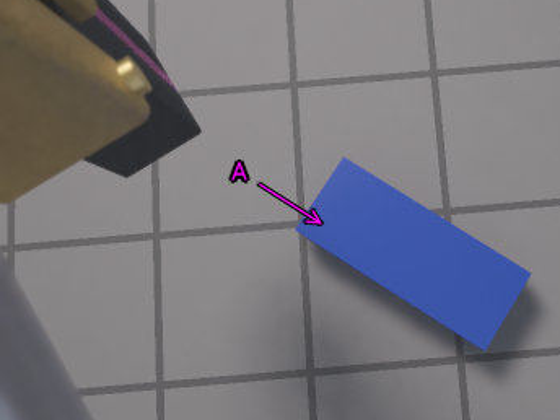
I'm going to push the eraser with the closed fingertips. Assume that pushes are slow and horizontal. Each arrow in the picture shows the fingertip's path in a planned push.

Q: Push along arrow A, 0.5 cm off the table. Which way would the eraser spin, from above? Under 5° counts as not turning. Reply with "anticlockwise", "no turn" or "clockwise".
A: no turn
